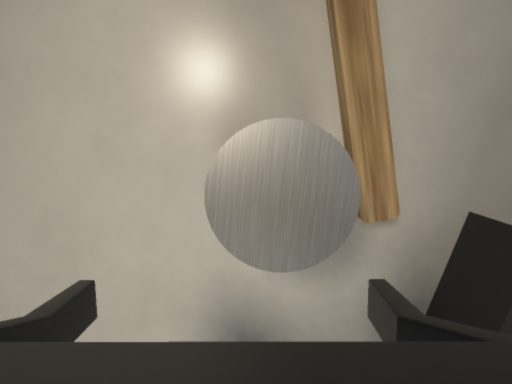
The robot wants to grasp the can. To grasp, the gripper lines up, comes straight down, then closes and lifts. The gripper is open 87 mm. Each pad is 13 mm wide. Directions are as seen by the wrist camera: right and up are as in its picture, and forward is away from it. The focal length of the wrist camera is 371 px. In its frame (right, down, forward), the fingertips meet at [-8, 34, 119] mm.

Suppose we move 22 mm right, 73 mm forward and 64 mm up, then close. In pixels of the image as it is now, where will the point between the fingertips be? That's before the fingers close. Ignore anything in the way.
[282, 135]

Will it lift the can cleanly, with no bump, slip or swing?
No.
